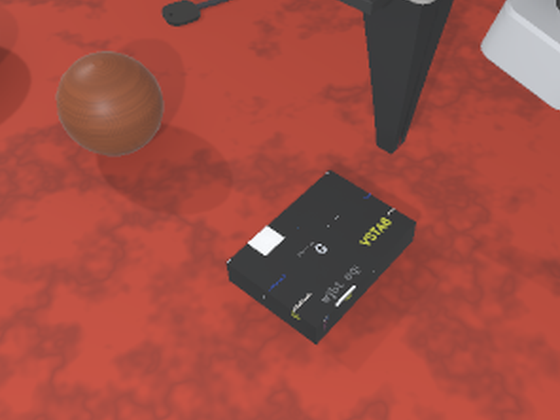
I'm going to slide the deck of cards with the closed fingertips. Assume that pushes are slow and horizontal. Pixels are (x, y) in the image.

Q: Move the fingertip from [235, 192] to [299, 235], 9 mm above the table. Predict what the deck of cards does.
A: It slides along with almost no turn.
